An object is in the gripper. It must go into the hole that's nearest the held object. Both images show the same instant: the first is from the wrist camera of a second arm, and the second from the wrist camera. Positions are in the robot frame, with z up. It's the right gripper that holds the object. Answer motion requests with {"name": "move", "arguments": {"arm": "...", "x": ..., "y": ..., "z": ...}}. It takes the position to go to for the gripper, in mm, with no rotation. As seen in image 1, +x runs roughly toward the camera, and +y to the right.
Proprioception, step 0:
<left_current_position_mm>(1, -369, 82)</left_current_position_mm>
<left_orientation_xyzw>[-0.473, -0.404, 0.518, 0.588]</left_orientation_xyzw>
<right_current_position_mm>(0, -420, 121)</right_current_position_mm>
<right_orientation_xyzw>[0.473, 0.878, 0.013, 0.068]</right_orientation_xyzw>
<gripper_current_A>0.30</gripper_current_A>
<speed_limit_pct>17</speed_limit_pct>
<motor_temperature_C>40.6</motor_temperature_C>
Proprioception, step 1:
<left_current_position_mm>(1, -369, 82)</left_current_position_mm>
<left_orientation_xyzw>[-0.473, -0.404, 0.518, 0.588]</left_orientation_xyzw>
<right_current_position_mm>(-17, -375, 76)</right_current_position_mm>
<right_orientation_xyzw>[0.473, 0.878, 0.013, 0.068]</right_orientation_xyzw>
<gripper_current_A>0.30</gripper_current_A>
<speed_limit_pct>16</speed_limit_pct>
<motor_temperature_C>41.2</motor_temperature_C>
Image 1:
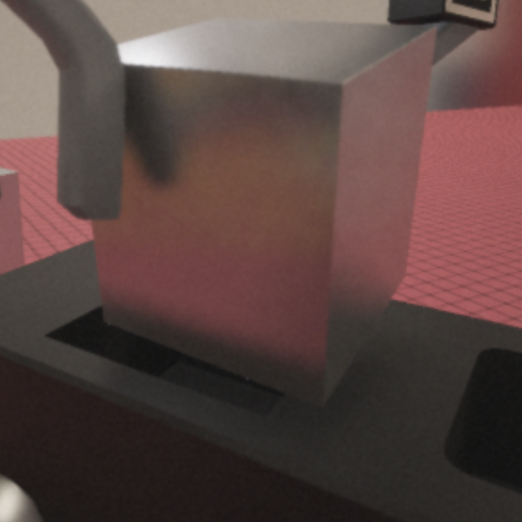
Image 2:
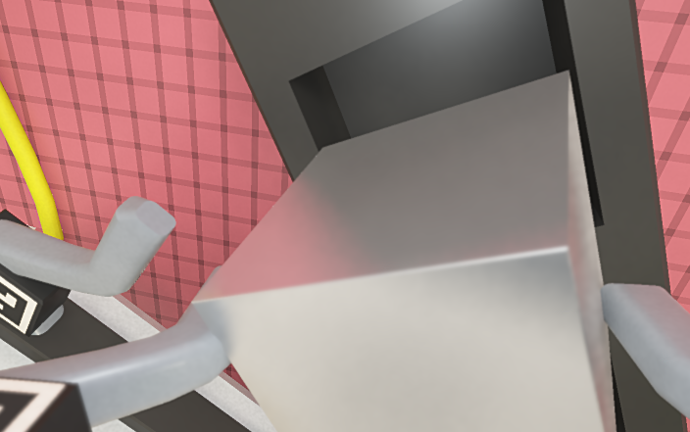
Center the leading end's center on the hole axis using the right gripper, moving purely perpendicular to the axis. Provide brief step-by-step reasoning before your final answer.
Now at (-17, -375, 76)
Move by (-5, -8, 0)
x: -17 - 5 = -22
y: -375 - 8 = -383
z: 76 + 0 = 76
Answer: {"name": "move", "arguments": {"arm": "right", "x": -22, "y": -383, "z": 76}}
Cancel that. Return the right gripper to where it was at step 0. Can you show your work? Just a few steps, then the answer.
Now at (-17, -375, 76)
Move by (17, -45, 45)
x: -17 + 17 = 0
y: -375 - 45 = -420
z: 76 + 45 = 121
Answer: {"name": "move", "arguments": {"arm": "right", "x": 0, "y": -420, "z": 121}}
